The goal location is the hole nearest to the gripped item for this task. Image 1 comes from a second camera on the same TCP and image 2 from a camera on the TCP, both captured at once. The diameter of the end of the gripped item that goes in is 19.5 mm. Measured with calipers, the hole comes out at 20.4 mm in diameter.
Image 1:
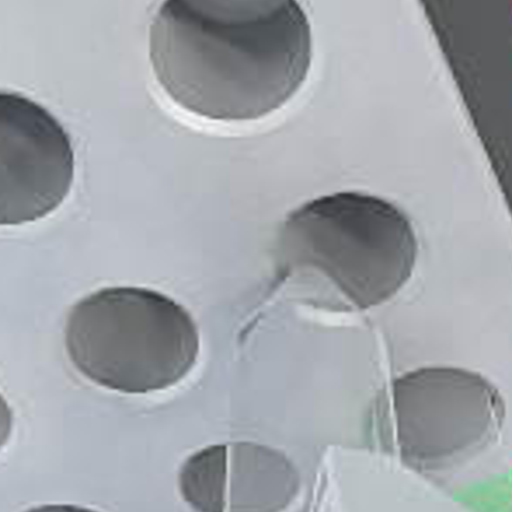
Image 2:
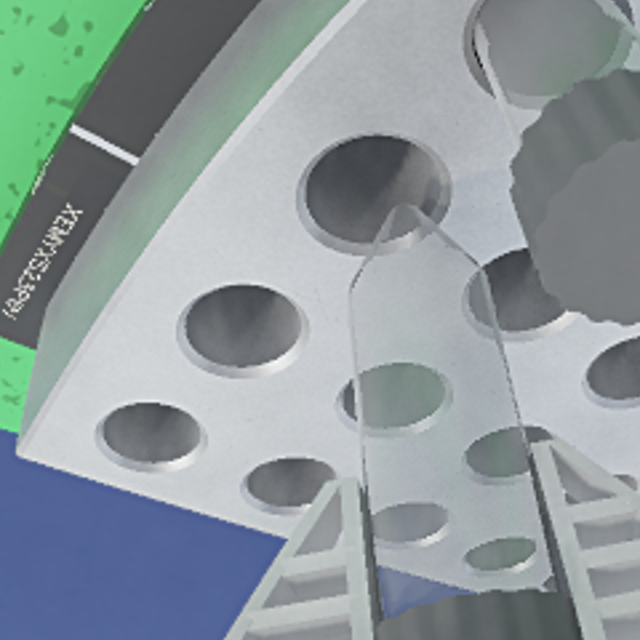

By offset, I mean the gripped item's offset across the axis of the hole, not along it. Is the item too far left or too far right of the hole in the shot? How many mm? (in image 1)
Left, 5.5 mm
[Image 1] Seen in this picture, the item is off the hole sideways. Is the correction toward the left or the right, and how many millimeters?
Toward the right, 5.5 mm
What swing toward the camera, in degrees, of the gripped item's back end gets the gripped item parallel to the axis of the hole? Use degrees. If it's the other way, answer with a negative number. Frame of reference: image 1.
-1
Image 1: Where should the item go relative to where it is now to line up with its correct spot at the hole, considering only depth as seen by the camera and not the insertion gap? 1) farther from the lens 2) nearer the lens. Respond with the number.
2
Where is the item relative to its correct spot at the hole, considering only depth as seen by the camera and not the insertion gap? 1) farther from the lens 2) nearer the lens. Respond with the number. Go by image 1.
1
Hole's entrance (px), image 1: (345, 261)
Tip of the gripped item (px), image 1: (307, 279)
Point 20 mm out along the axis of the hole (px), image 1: (357, 355)
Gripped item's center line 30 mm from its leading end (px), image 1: (312, 427)
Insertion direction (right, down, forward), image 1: [-0.05, -0.58, 0.81]
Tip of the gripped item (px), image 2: (404, 216)
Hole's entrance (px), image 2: (374, 197)
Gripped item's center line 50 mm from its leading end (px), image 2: (452, 501)
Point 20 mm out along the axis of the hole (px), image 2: (387, 286)
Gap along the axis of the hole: 0.2 mm
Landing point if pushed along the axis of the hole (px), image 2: (404, 215)
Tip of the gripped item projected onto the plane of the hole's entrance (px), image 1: (307, 278)
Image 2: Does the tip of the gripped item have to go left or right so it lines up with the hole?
Left
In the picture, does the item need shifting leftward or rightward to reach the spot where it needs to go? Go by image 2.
It needs shifting leftward.
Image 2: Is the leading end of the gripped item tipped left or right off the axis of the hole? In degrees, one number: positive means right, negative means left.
1
